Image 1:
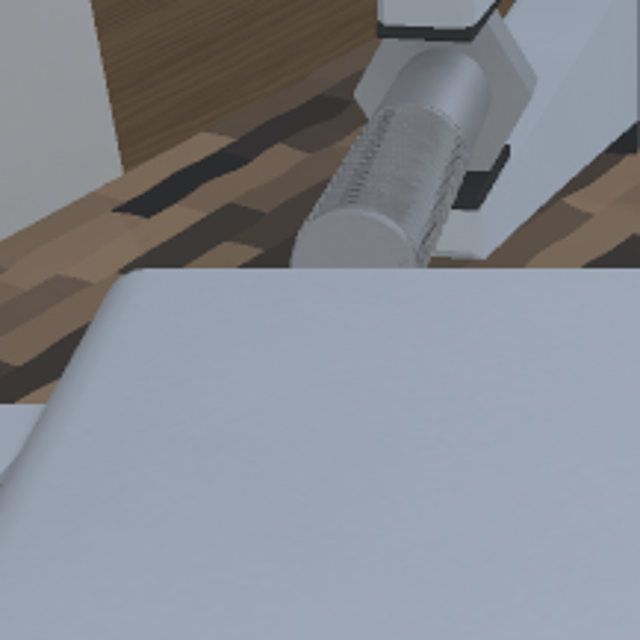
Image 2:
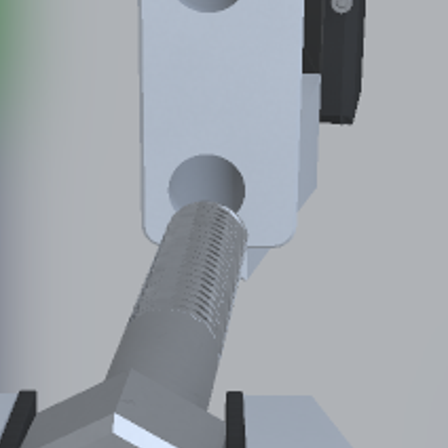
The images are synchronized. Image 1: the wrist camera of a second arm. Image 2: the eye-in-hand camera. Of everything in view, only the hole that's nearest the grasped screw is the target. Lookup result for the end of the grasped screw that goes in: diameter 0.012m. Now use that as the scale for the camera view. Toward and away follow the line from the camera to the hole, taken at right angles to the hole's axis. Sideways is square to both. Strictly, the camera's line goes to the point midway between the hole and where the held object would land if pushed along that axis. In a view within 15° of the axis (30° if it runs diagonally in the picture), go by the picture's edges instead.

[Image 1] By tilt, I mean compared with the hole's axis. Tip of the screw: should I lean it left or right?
Right.
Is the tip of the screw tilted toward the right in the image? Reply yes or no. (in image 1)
no
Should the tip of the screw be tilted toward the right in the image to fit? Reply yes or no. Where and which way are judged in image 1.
yes
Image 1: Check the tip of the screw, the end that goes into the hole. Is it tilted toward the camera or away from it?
Toward the camera
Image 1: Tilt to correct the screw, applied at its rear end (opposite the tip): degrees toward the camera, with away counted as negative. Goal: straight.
5°
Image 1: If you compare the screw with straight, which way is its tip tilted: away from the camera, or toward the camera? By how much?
Toward the camera, 5 degrees
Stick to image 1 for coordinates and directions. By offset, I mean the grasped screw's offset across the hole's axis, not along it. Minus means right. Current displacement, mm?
-3.4 mm
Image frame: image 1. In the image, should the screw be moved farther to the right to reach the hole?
No
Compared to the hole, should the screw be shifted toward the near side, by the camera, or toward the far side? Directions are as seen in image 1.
Toward the far side, 1.5 mm.
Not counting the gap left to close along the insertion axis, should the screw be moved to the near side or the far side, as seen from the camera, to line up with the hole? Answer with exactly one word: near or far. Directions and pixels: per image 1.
far
